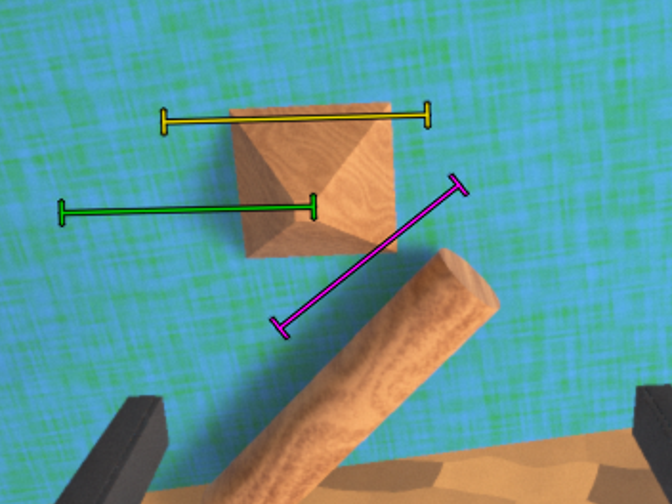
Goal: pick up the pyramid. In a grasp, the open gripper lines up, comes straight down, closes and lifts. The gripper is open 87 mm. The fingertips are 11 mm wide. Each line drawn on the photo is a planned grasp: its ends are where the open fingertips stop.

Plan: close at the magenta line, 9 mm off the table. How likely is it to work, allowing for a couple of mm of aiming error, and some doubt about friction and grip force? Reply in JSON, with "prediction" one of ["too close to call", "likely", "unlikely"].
{"prediction": "unlikely"}
